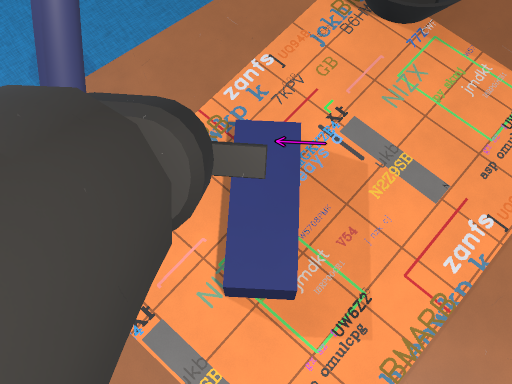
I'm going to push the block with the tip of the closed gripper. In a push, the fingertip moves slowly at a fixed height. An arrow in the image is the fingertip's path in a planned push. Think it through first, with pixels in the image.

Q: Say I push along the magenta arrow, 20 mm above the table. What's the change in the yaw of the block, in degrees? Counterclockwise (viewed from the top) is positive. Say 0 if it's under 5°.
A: Center of mass: [264, 207]
Path: [325, 143] to [276, 141]
Looking along the push, its line passes 57 mm right of the center of mass.
Pushing on the right turns it counterclockwise.
Answer: 18
